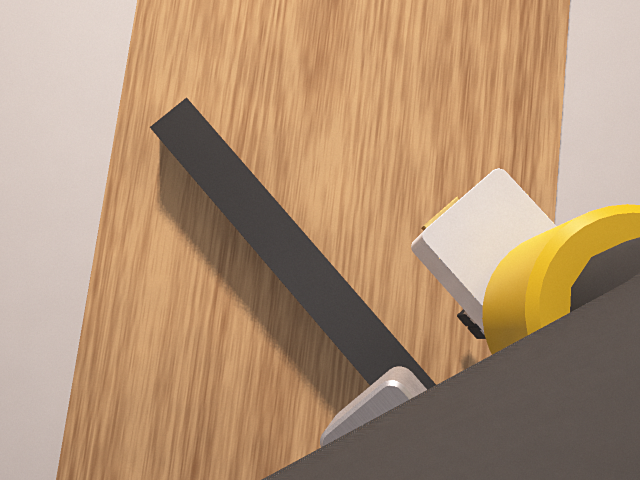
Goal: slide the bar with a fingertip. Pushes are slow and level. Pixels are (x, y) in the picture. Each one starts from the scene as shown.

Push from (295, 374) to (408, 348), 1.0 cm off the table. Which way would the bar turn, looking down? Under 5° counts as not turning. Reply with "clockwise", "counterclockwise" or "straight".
counterclockwise

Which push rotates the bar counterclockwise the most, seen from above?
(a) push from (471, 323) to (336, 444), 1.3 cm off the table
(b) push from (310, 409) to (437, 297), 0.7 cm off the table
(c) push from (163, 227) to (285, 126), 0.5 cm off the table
(b)

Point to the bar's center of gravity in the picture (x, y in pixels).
(303, 270)
